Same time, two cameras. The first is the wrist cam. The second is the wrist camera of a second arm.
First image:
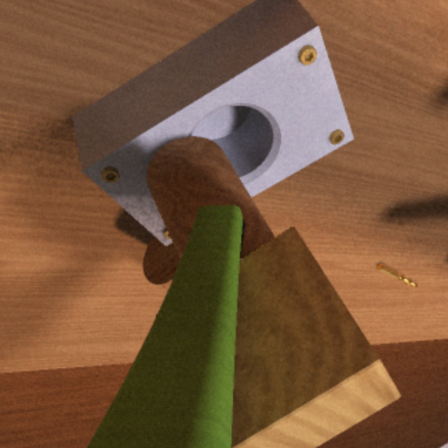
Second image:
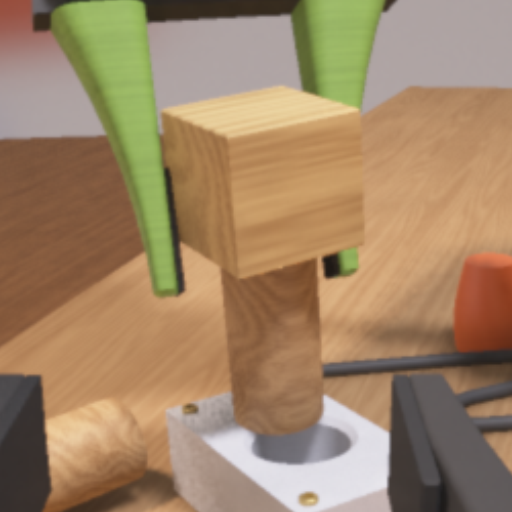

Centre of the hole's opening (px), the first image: (234, 149)
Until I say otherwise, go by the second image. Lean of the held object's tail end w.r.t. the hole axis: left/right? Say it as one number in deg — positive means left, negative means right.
0
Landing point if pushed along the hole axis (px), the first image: (186, 169)
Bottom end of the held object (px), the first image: (187, 172)
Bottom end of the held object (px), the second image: (279, 411)
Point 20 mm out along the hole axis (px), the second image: (297, 371)
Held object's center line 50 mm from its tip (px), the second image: (267, 250)
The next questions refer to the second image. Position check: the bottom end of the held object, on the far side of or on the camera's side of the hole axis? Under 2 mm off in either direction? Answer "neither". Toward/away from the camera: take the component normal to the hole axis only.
Far side
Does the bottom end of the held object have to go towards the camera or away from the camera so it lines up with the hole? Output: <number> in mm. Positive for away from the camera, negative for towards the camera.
-15.5
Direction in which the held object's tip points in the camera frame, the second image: [0.06, 0.89, 0.46]
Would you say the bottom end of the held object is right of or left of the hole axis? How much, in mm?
Left, 5.7 mm
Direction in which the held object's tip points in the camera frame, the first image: [-0.43, -0.76, 0.48]
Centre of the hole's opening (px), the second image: (300, 438)
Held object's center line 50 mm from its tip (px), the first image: (250, 291)
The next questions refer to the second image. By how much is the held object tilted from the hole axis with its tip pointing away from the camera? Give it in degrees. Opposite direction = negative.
6
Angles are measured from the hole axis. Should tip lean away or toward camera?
toward
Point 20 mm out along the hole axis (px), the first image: (253, 190)
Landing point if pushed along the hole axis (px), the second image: (279, 415)
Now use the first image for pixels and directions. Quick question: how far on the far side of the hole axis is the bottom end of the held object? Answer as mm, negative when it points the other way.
0.5
